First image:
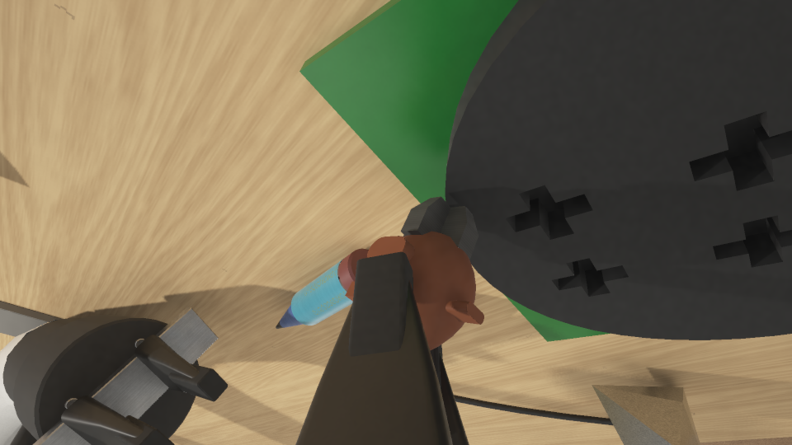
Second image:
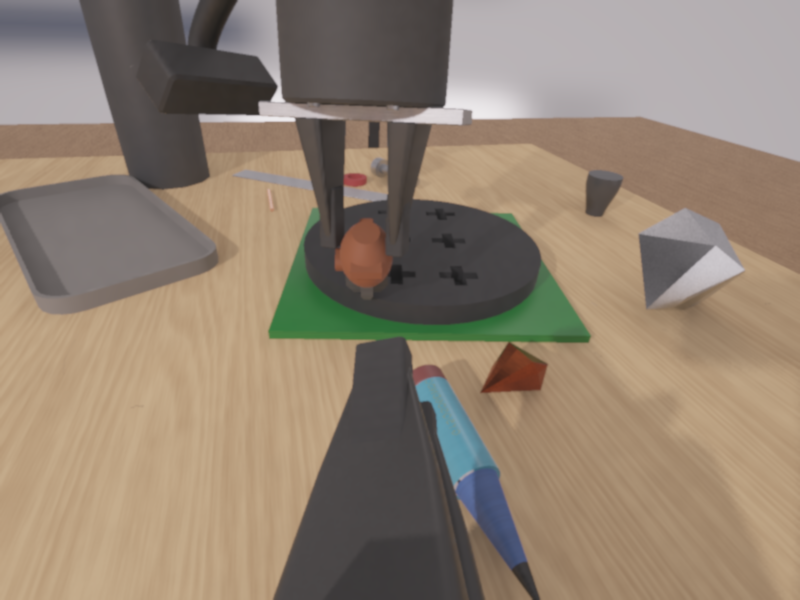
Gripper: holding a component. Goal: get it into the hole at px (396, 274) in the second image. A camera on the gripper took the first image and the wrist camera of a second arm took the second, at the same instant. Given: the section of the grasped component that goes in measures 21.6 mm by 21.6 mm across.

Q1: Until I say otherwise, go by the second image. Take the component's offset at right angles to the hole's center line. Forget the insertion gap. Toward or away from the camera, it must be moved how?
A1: Away from the camera

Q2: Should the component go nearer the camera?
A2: No

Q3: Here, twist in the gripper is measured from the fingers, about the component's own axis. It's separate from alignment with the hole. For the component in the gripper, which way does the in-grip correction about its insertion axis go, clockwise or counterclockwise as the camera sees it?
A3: clockwise

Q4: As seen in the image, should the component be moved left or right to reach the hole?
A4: Right

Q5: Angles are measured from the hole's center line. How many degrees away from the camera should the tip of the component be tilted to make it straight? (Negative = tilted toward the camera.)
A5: -17°

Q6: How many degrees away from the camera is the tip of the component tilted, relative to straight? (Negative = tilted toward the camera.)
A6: 17°
